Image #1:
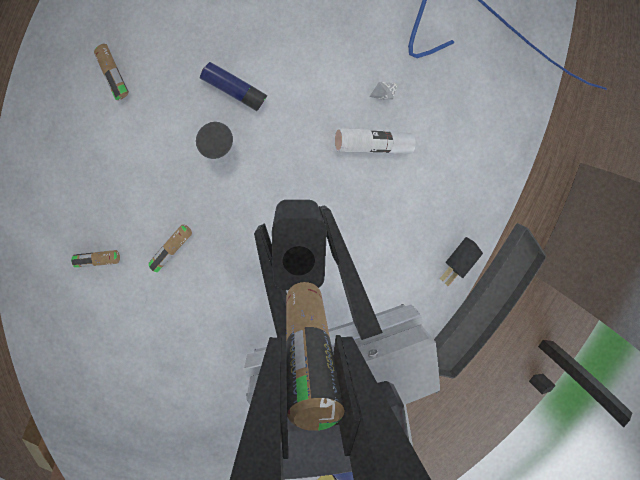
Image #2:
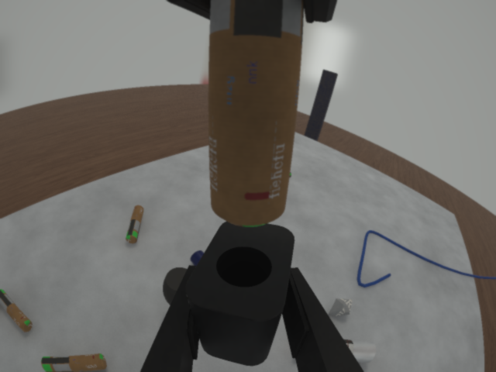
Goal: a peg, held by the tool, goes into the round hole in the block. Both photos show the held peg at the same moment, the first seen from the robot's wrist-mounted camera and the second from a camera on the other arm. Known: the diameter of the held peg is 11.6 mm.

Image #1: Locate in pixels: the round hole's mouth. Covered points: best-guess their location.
(298,261)
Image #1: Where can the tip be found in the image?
(304,295)
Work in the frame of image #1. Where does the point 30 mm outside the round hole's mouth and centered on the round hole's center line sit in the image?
(302,305)
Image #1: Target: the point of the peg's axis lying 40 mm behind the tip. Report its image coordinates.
(313,388)
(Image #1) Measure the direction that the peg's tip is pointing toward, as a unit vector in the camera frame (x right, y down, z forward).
[-0.10, -0.36, 0.93]
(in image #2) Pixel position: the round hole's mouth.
(244,265)
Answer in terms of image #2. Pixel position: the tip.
(247,209)
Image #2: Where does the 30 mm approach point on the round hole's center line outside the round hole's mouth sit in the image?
(250,127)
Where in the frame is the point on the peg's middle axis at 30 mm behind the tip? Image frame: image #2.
(257,3)
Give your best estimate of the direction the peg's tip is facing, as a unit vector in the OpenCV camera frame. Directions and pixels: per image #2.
[-0.04, 0.89, 0.46]
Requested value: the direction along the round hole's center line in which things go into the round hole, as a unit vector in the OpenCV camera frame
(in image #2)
[-0.04, 0.89, 0.46]
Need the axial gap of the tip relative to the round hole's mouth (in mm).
17.9 mm
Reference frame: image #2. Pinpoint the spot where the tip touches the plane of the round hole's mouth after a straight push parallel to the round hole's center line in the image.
(244,280)
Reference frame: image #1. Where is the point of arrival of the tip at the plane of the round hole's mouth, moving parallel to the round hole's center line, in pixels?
(301,271)
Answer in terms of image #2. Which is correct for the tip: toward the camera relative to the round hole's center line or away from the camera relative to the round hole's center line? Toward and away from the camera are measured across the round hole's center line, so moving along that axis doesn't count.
Toward
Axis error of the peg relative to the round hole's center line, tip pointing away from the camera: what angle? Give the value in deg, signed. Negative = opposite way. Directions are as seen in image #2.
0
